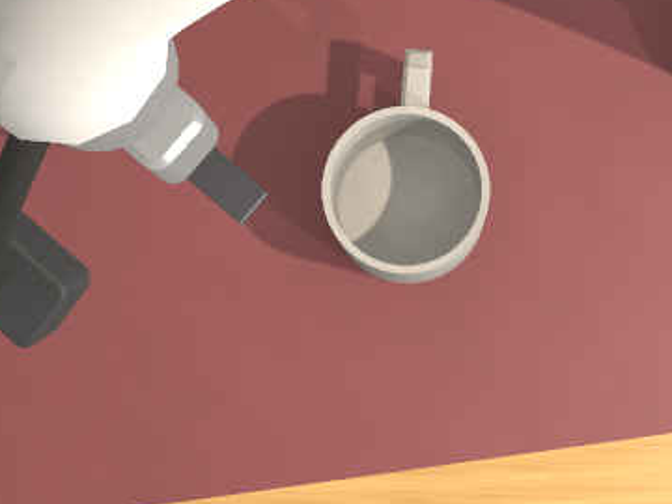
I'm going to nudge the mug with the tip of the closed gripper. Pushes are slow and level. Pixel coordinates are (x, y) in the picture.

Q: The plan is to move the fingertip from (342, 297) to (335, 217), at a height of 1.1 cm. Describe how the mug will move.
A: It slides, and turns clockwise by about 20° (seen from above).
